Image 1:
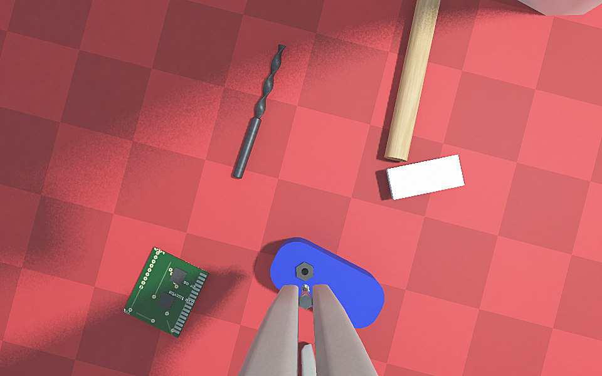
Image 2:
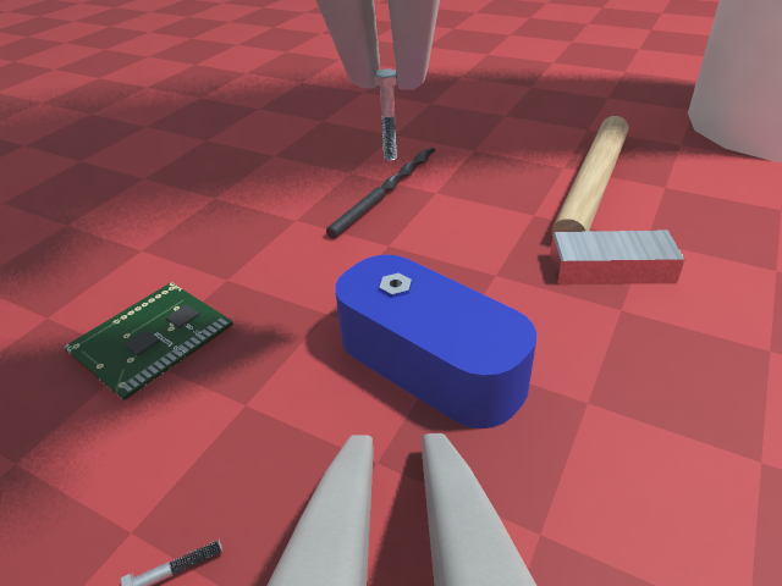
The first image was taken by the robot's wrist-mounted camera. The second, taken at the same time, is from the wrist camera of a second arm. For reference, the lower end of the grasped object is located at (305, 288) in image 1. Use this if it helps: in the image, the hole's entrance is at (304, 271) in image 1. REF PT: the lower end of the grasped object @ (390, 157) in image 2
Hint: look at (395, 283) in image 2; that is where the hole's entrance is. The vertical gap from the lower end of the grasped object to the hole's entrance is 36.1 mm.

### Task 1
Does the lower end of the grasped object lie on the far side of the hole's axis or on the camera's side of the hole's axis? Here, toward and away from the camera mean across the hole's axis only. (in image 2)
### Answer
Far side
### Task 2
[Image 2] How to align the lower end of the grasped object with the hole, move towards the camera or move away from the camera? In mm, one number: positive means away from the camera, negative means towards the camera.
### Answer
-0.8
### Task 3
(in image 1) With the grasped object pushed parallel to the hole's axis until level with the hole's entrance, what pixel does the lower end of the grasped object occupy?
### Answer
(304, 269)
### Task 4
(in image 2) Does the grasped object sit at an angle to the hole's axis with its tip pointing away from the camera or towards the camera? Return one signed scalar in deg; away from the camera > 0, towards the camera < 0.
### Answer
0
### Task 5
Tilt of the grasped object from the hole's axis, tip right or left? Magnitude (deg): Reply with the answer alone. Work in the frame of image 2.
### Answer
0 degrees
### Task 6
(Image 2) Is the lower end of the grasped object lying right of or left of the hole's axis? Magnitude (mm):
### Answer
Right, 0.2 mm
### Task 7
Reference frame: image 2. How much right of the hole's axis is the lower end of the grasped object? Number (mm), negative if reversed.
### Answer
0.2
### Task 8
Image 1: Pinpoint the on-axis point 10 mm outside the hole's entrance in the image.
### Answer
(304, 276)
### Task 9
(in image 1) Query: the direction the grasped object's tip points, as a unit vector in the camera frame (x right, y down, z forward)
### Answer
[0.01, 0.01, 1.00]
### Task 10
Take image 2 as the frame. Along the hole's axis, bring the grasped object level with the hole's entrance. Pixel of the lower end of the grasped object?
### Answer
(396, 281)
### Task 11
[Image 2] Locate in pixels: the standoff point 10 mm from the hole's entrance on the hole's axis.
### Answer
(394, 252)
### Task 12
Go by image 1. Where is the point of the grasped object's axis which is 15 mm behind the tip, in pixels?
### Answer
(305, 298)
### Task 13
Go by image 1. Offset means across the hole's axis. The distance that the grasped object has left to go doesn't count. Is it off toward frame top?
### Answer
Yes
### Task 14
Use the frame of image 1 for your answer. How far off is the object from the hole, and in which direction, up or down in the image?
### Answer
0.8 mm up
